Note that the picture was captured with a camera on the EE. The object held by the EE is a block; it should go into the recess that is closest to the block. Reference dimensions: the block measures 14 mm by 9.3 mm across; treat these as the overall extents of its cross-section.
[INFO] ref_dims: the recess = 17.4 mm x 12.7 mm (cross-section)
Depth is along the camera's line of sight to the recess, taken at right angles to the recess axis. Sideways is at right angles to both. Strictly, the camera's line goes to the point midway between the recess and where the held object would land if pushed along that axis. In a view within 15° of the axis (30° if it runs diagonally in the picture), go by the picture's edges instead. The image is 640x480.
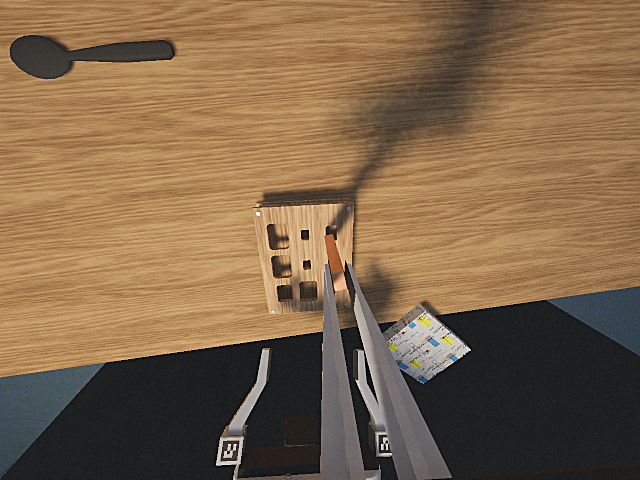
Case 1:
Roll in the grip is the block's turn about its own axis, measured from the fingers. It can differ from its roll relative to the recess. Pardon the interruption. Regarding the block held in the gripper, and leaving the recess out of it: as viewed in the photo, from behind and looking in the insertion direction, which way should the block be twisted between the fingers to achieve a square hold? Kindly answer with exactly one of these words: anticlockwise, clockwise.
clockwise

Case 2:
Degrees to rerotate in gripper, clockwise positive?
+13°

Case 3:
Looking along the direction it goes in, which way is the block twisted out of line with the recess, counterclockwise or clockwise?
It's twisted 11° counterclockwise out of line.

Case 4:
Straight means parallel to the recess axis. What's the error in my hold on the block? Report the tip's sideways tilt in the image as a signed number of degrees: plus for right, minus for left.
2°

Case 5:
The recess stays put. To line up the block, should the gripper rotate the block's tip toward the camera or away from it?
Rotate the tip 5° toward the camera.

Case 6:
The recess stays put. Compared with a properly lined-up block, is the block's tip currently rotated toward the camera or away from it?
The tip is rotated 5° away from the camera.

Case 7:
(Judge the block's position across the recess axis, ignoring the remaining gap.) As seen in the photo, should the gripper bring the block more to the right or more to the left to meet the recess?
It should bring it more to the right.

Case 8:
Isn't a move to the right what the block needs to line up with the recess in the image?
Yes
